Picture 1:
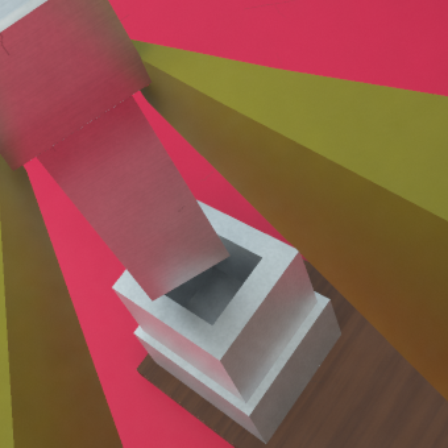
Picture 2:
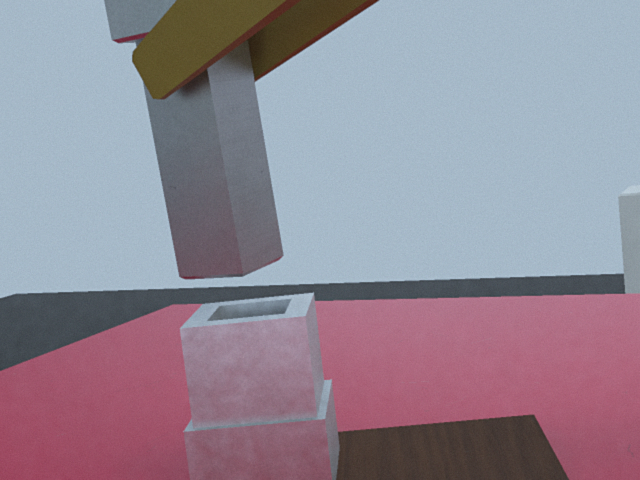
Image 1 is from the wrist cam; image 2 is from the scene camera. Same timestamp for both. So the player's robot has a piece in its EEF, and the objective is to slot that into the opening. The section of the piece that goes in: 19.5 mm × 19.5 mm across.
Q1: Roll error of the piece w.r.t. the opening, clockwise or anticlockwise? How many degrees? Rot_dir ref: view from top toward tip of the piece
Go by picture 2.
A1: 25° clockwise
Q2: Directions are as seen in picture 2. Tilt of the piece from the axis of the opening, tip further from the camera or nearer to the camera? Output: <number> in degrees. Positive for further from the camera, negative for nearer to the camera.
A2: 2
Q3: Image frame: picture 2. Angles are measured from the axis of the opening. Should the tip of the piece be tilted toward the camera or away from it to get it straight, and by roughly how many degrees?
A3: Toward the camera, 2°
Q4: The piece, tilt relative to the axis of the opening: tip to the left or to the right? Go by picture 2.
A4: right
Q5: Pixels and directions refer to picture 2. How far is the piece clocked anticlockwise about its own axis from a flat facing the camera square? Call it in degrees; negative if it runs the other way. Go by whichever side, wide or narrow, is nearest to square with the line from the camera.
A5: -35
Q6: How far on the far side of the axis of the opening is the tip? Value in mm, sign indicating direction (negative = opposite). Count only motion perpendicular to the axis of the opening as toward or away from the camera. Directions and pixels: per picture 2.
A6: -2
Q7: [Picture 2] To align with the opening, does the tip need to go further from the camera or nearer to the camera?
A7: further
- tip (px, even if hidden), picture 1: [171, 248]
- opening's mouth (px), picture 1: [201, 269]
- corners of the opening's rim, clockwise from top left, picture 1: [190, 220], [262, 257], [212, 325], [143, 281]
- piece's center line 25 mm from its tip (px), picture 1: [130, 189]
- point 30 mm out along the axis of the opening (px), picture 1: [163, 201]
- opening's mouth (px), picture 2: [250, 309]
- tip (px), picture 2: [232, 269]
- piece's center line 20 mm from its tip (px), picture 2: [219, 193]
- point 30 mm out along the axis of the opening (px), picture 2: [236, 194]
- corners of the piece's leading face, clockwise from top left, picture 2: [185, 279], [224, 263], [279, 260], [242, 276]
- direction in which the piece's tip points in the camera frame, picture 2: [0.16, 0.98, 0.15]
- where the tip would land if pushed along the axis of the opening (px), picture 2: [238, 312]
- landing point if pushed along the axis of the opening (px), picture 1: [184, 271]
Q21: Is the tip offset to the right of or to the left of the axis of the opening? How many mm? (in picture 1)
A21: 4 mm left
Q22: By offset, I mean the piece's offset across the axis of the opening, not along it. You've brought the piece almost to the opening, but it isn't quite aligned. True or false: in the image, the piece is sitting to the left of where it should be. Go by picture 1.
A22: True
